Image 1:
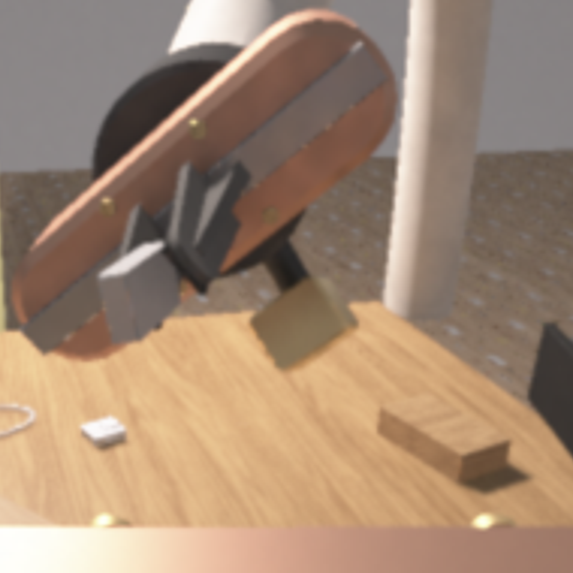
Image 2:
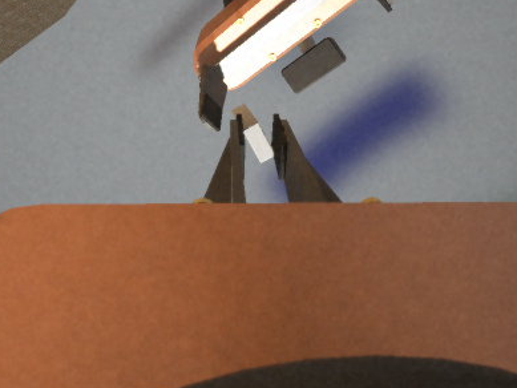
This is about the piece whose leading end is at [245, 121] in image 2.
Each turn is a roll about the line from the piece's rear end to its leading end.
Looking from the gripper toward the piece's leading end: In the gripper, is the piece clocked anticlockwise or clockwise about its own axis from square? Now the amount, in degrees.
28.3 degrees anticlockwise

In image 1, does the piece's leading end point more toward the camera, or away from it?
Toward
